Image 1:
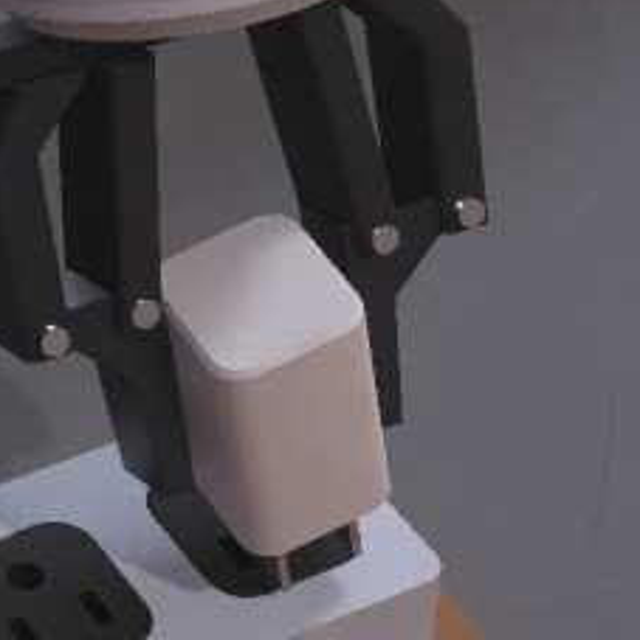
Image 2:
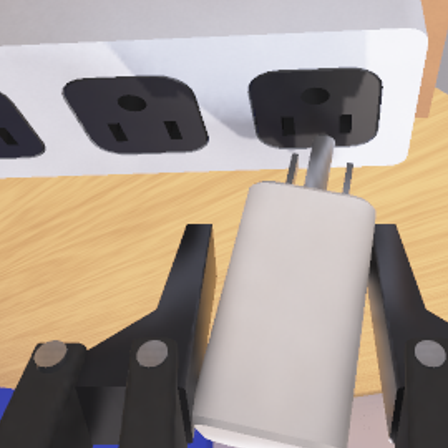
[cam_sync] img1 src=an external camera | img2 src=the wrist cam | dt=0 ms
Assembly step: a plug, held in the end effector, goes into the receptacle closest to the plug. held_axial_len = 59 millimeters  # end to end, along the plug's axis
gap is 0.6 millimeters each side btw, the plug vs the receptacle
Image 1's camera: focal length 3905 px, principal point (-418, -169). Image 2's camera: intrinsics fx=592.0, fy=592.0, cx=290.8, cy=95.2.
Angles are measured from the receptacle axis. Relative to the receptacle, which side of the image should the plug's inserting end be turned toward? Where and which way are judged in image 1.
Left
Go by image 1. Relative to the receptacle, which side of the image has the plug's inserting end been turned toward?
Right
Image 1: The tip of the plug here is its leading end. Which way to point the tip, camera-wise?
Toward the camera.
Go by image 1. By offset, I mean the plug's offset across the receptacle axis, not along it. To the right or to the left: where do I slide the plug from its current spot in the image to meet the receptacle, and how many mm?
To the left, 7.1 mm
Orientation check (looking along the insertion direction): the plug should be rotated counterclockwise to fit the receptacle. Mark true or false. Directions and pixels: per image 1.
True
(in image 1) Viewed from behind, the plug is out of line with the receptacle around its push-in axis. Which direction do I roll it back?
Counterclockwise
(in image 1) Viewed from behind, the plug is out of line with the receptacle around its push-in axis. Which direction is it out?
Clockwise
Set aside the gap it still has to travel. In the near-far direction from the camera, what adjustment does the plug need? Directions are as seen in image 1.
Move it farther from the camera.
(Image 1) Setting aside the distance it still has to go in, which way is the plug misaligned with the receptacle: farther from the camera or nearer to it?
Nearer
